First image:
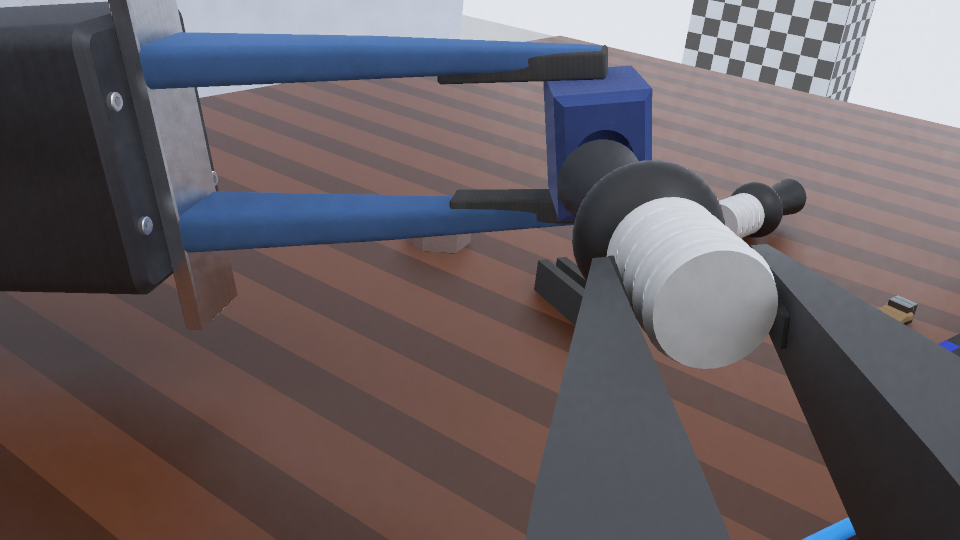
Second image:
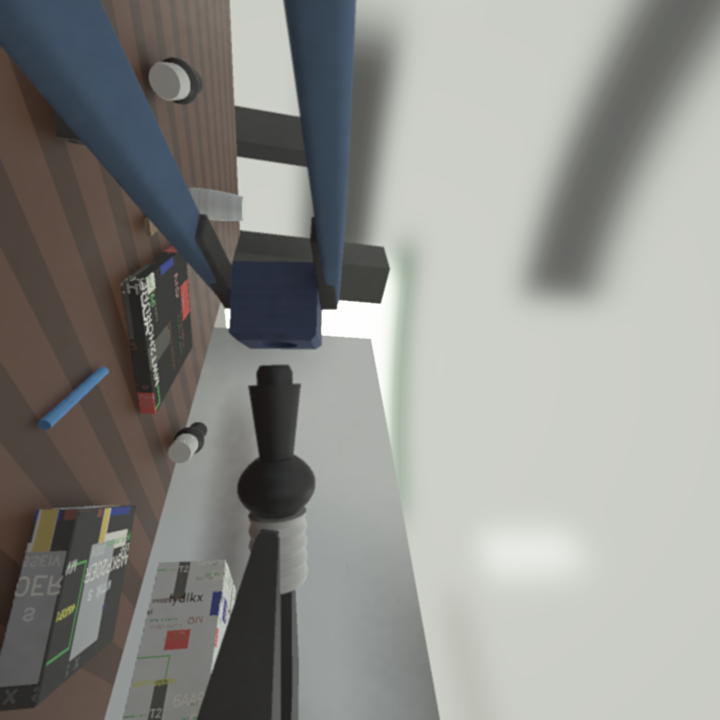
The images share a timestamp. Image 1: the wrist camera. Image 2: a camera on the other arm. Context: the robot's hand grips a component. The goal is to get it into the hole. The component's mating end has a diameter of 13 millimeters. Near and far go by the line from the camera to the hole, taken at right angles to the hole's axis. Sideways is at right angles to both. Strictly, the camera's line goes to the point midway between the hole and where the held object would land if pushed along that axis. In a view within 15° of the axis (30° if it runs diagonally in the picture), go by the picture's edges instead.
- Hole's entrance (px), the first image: (604, 158)
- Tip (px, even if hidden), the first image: (592, 173)
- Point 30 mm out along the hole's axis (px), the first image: (626, 202)
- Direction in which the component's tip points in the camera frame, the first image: [-0.12, -0.36, 0.92]
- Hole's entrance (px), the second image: (279, 344)
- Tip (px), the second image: (274, 365)
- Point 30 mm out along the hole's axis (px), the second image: (276, 425)
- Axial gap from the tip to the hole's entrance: 8.2 mm
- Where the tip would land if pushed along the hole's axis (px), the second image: (275, 342)
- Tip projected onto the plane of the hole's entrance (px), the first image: (587, 162)
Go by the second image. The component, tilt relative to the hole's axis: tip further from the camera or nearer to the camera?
Nearer
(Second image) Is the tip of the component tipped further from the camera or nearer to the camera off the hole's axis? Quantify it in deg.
5 deg nearer
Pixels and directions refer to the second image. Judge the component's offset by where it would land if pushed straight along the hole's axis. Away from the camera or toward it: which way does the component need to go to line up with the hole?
away
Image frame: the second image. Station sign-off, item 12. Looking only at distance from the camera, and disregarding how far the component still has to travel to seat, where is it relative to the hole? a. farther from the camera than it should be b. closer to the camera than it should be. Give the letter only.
b
